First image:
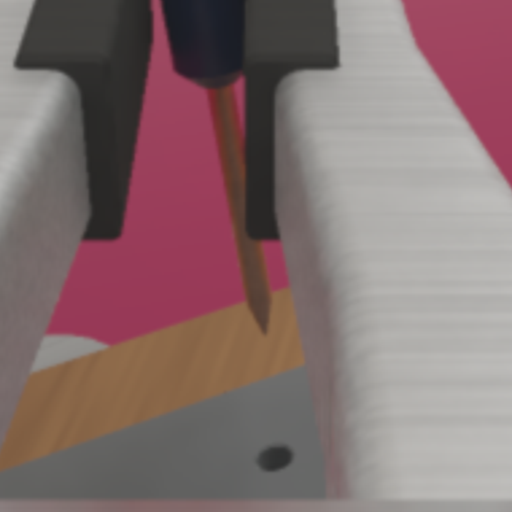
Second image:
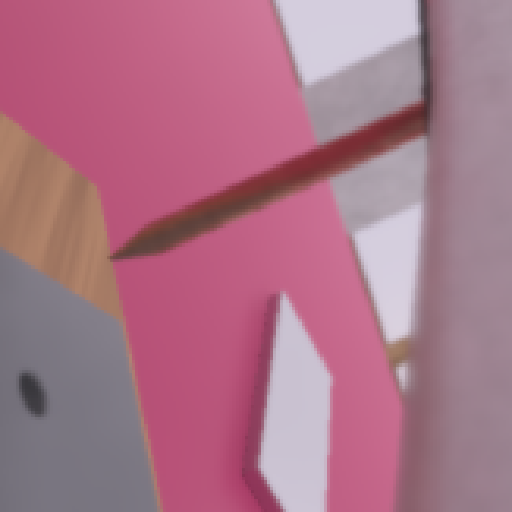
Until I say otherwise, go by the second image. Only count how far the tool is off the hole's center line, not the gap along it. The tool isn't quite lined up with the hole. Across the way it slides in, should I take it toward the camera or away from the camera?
toward
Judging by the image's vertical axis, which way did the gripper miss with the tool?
Up
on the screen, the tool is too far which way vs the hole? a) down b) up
b
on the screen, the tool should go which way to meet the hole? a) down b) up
a
